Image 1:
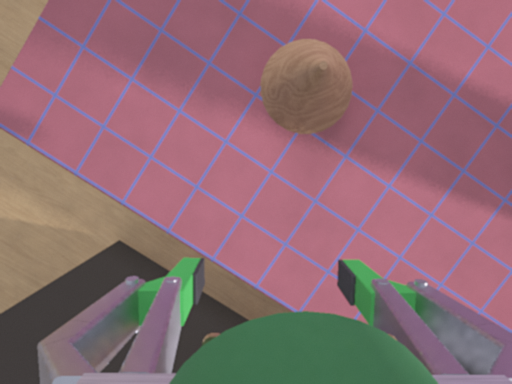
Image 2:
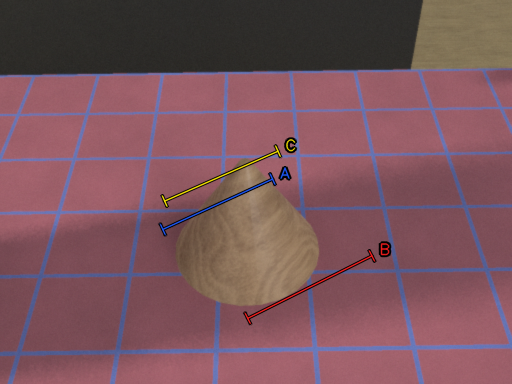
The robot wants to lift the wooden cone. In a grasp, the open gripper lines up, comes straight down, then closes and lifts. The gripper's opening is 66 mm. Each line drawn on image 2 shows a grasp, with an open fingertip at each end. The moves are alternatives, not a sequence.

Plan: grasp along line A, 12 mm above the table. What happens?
It slips out as the fingers close.

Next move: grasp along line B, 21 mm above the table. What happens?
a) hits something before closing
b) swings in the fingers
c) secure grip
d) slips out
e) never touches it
e
